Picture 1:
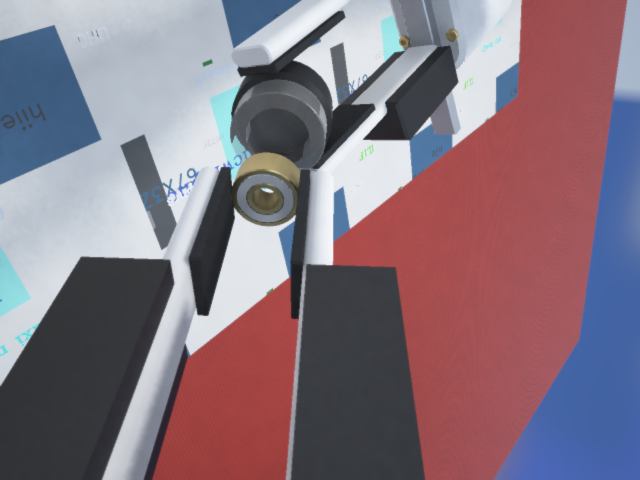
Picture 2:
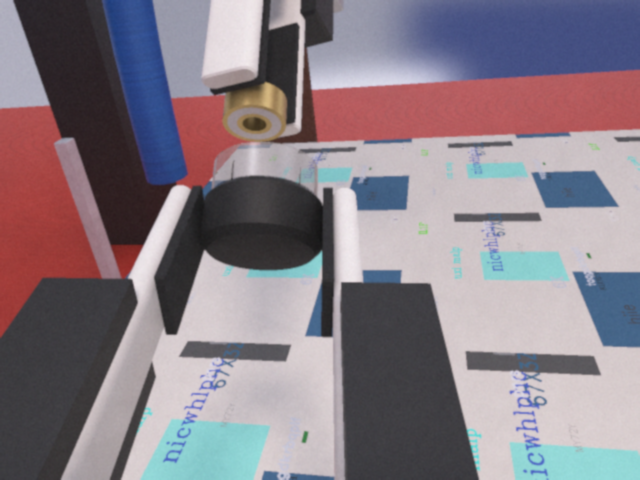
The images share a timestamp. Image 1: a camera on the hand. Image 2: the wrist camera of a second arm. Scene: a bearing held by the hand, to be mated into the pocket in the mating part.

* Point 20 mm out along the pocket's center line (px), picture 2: (270, 105)
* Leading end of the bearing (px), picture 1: (269, 181)
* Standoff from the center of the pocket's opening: 15 mm
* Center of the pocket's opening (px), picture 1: (277, 138)
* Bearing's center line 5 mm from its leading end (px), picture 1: (267, 192)

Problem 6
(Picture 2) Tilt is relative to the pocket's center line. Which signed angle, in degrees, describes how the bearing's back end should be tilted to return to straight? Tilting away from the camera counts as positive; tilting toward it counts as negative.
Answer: -2°

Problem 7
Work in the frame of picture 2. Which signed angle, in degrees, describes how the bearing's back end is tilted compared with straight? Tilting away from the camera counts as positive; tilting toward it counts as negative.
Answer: +2°
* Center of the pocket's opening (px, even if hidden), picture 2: (266, 168)

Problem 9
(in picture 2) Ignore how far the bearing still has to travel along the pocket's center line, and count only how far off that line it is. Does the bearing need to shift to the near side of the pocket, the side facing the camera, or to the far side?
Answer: near

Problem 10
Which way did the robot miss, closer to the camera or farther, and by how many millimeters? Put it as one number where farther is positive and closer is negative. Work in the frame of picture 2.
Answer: +3 mm
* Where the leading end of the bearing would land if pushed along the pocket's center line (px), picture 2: (250, 172)
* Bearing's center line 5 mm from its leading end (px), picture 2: (255, 109)
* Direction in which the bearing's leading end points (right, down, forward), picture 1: [0.06, -0.61, 0.79]
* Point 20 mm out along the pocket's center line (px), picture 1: (269, 174)
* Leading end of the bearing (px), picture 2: (254, 124)
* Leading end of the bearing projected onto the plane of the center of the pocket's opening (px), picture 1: (275, 154)

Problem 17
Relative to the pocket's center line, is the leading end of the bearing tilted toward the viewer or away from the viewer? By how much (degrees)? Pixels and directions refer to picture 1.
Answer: Toward, 1°
